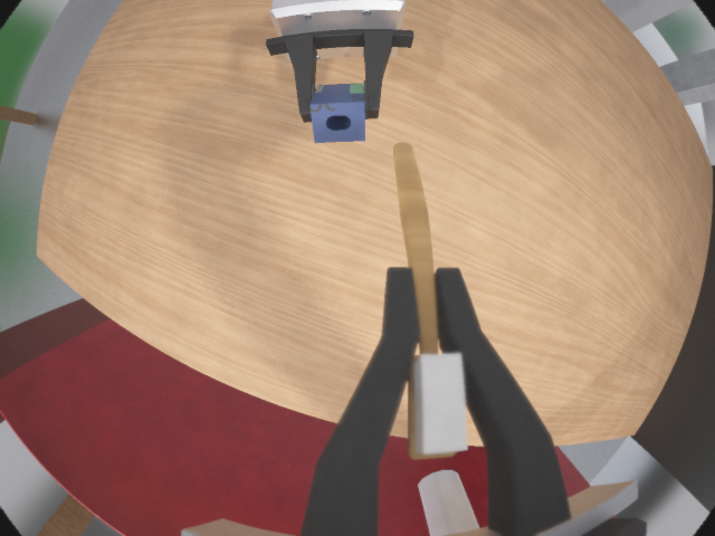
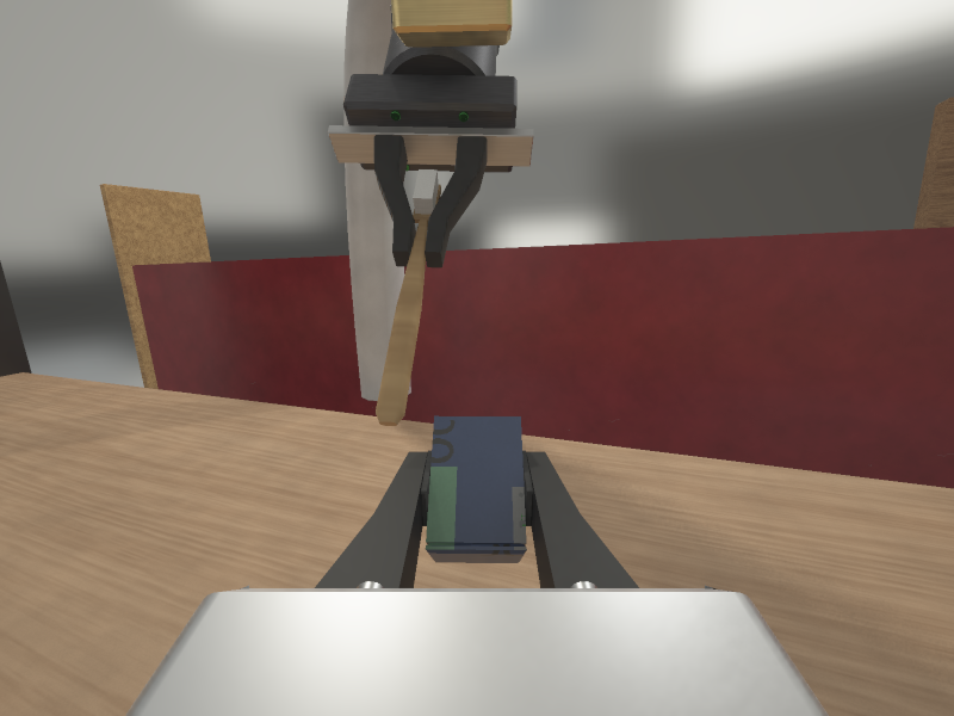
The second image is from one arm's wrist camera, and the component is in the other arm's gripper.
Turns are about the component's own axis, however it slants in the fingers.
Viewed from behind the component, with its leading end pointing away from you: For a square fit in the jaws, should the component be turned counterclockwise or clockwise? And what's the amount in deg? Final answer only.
0°
